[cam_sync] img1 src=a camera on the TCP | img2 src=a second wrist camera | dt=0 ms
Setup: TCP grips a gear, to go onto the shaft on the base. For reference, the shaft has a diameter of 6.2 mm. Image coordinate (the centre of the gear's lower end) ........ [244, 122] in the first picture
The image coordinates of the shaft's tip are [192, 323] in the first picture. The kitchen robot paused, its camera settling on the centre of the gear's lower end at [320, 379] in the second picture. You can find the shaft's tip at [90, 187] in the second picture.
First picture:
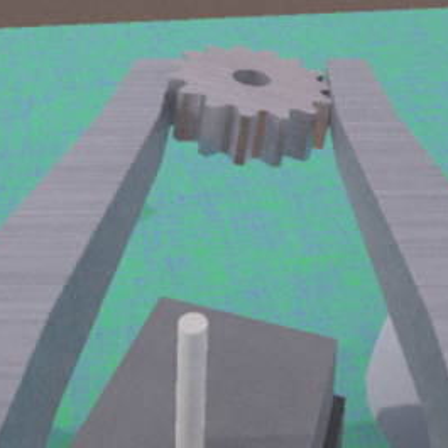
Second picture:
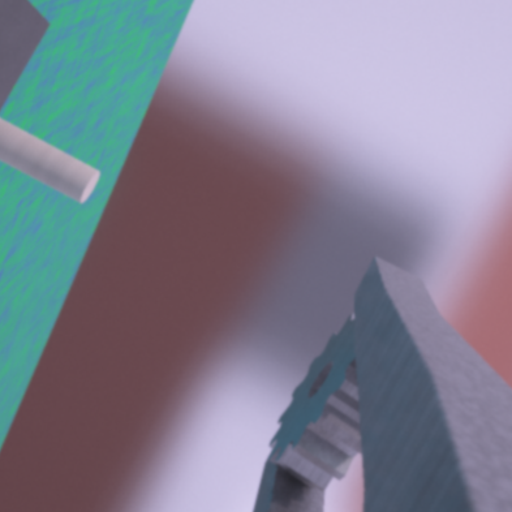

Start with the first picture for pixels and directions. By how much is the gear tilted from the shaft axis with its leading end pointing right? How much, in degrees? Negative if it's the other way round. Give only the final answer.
-6

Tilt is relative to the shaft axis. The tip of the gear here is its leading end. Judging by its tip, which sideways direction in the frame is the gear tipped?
Left

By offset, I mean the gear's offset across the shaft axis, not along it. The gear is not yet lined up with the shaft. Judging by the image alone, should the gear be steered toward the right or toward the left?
Toward the left

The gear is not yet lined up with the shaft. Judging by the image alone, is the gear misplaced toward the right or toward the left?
Toward the right

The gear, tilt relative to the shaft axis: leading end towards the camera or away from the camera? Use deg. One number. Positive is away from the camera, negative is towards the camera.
0

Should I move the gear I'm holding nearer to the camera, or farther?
I should move it farther.

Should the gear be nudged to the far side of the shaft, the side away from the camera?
Yes
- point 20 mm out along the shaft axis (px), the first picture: [195, 241]
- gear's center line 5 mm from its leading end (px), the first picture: [248, 98]
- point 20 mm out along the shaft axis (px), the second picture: [194, 242]
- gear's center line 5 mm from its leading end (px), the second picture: [343, 395]
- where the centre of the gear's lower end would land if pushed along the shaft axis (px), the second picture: [55, 241]
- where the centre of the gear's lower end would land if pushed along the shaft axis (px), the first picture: [234, 346]

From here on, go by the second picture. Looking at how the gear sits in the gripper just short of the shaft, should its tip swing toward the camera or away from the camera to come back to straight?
Its tip should swing 2° away from the camera.

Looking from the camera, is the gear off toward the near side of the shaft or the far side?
Near side

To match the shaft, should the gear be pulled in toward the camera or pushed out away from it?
Pushed out
